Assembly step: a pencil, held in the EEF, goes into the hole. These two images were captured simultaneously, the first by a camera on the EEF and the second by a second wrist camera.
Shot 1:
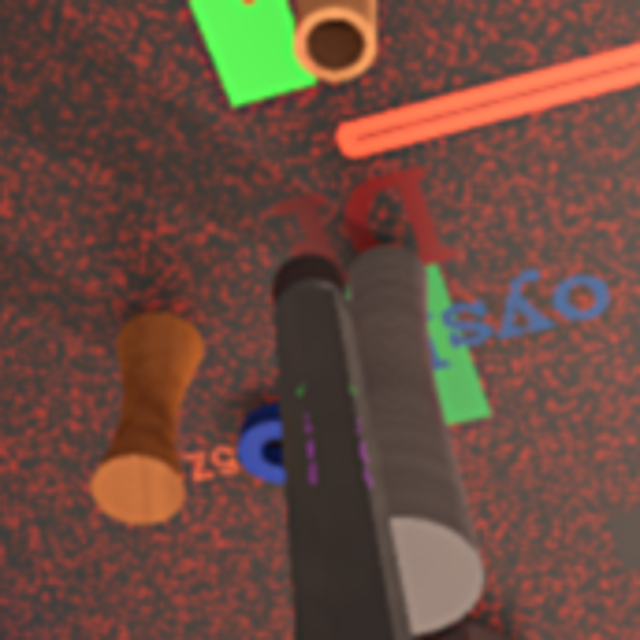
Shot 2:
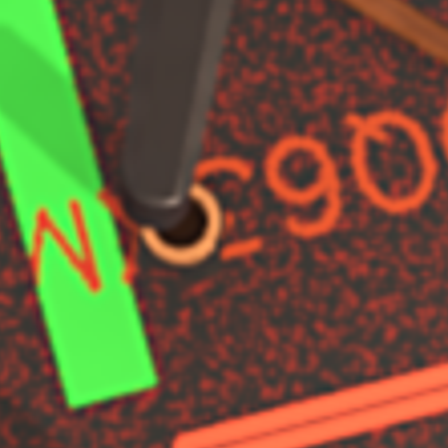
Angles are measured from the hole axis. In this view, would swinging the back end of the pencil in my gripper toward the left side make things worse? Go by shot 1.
No

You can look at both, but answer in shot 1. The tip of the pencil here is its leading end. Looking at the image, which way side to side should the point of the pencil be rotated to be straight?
Right

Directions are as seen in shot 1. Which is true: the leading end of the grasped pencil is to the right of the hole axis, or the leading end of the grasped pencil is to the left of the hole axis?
Left

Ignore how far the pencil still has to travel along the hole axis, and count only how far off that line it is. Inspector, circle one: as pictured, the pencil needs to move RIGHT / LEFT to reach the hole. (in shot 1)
Right

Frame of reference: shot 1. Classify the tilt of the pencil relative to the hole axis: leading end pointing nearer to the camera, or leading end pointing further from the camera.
Further

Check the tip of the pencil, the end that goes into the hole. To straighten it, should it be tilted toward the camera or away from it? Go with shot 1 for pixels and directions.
Toward the camera
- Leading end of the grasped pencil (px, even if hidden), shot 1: [308, 285]
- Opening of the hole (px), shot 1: [335, 44]
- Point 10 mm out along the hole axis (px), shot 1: [334, 76]
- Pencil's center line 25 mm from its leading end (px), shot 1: [318, 364]
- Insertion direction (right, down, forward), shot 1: [0.08, -0.53, 0.85]
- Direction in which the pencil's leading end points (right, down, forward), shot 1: [0.03, -0.25, 0.97]
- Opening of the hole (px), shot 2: [180, 221]
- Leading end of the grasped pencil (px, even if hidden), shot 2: [153, 200]
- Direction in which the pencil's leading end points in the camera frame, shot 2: [0.00, 0.37, 0.93]
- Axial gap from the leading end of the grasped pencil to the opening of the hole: 61.7 mm
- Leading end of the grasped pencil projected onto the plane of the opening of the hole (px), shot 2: [162, 221]
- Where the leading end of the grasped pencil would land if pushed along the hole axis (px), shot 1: [315, 46]

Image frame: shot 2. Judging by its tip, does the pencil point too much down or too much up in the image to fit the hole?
down

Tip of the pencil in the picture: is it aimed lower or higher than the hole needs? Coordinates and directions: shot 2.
lower

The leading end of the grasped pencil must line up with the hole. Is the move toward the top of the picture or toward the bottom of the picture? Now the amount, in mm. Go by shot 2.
0.1 mm up

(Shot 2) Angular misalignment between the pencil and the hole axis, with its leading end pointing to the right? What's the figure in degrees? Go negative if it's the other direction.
-4.4

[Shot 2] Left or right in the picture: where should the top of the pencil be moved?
Left
